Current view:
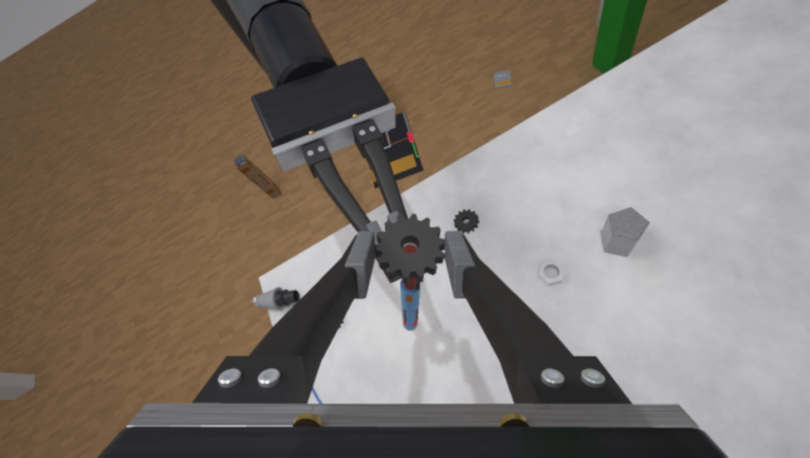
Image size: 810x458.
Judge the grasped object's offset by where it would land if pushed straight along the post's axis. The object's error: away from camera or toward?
Toward the camera.
